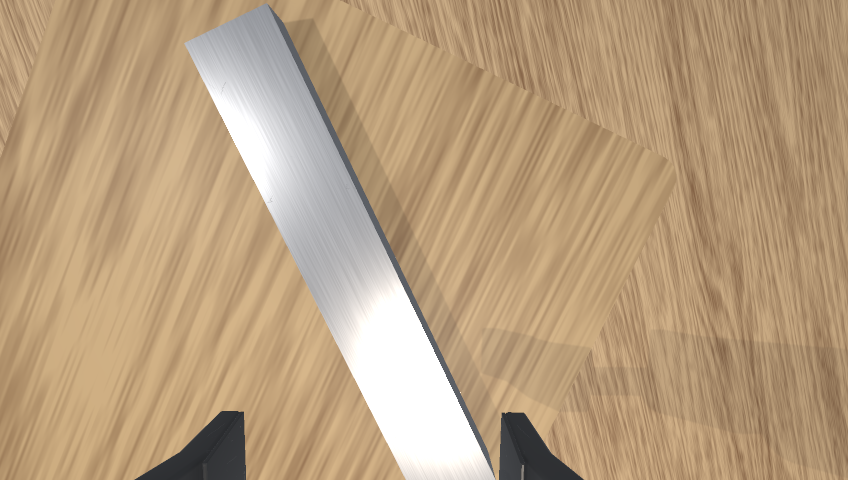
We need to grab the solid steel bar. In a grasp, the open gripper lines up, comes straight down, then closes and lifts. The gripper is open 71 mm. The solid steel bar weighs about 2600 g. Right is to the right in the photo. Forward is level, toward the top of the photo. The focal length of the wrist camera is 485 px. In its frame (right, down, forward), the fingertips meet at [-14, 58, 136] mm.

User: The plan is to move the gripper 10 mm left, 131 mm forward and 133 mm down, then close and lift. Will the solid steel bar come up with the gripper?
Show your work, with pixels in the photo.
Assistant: Open fingertips: [302, 66] and [440, 69]
Their height above the table: 8 mm
Way in: a finger hits the solid steel bar at [291, 54].
Answer: No.

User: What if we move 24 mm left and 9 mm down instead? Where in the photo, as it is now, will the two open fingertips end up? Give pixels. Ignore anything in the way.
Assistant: [172, 432] and [413, 433]

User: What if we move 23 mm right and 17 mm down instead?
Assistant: [338, 418] and [563, 418]

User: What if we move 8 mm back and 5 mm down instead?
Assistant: [252, 464] and [496, 464]

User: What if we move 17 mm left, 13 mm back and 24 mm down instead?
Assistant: [221, 446] and [436, 446]

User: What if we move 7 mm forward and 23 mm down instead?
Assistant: [268, 389] and [487, 390]

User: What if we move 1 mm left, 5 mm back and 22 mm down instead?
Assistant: [265, 426] and [483, 427]
